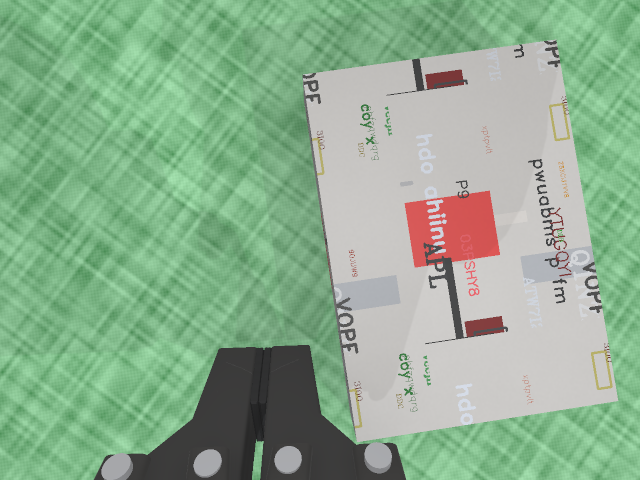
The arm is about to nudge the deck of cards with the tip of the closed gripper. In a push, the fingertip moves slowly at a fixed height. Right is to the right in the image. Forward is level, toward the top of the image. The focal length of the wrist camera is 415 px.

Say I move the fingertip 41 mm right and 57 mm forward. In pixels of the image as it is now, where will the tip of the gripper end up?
(434, 130)

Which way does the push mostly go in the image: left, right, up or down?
up

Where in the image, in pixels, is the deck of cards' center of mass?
(447, 237)

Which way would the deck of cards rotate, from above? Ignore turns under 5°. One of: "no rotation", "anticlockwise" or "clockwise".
clockwise

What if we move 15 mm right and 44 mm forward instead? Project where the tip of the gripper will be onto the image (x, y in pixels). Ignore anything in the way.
(331, 180)
